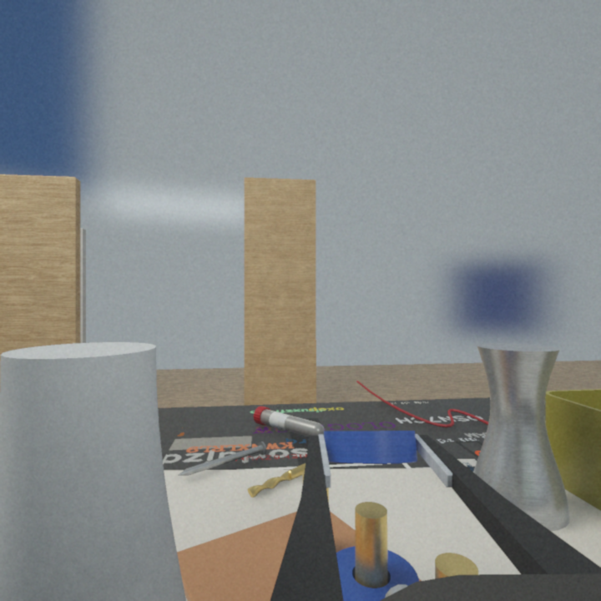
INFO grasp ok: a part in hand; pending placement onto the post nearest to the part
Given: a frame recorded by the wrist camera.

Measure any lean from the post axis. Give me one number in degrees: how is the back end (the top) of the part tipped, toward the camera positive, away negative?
-18°
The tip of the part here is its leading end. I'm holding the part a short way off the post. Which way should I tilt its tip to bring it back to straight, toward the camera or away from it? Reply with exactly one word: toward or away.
away
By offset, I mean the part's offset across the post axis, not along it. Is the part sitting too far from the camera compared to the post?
Yes
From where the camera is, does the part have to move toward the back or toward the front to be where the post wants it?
front
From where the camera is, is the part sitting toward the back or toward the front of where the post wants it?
back
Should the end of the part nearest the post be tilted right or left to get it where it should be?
left
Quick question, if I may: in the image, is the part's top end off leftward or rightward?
It is off 3° leftward.
